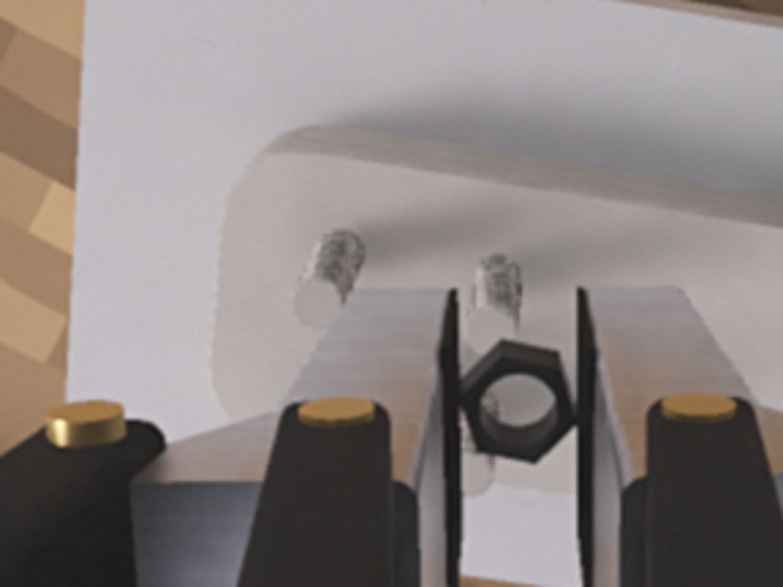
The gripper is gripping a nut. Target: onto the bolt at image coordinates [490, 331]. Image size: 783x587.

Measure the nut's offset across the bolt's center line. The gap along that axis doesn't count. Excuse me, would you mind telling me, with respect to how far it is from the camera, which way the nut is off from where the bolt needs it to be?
Too near the camera
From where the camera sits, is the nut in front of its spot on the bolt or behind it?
in front
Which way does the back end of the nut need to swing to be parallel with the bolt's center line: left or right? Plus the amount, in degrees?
Left, 3 degrees
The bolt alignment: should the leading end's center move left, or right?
Left
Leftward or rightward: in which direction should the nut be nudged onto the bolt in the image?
Leftward
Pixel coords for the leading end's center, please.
[518, 390]
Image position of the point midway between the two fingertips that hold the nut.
[518, 411]
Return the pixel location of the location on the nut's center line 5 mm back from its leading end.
[518, 410]
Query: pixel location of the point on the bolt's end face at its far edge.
[487, 355]
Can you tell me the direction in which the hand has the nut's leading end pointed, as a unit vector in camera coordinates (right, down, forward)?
[-0.04, -0.35, 0.93]
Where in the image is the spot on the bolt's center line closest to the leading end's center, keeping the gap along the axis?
[472, 438]
